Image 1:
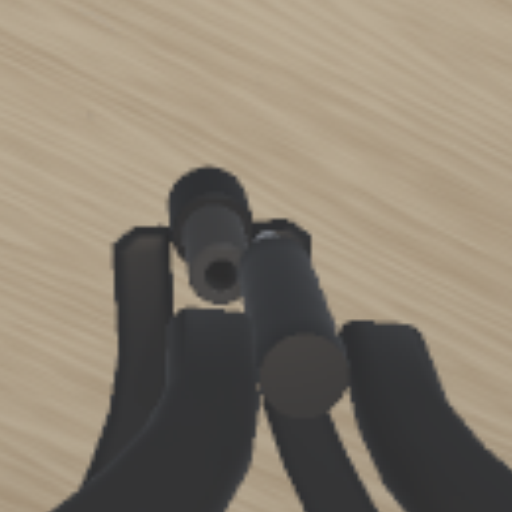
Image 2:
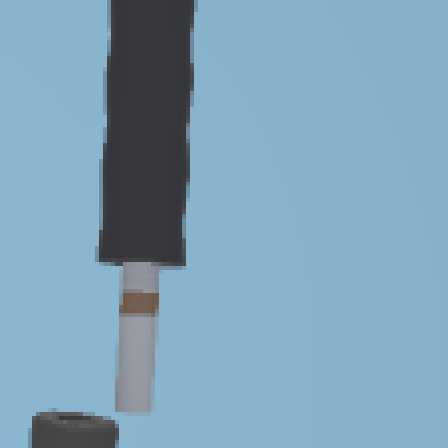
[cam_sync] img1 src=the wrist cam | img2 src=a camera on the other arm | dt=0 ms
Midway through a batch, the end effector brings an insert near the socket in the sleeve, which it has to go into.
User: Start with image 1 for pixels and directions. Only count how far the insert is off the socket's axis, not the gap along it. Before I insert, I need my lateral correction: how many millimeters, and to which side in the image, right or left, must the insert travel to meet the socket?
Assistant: 6.3 mm, left
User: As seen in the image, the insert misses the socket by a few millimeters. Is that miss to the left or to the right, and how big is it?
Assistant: To the right, 6.3 mm
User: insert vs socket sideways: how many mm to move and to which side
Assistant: 6.3 mm, left
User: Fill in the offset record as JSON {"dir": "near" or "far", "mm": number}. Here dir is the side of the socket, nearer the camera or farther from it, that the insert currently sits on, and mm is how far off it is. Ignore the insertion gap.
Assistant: {"dir": "near", "mm": 2.6}
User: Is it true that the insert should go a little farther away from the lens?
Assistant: Yes
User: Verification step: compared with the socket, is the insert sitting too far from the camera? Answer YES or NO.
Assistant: NO
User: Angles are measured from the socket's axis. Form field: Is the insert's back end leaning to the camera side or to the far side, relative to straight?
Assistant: The back end leans 8° to the camera side.
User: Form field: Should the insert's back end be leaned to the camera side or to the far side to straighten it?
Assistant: The back end should be leaned 8° to the far side.
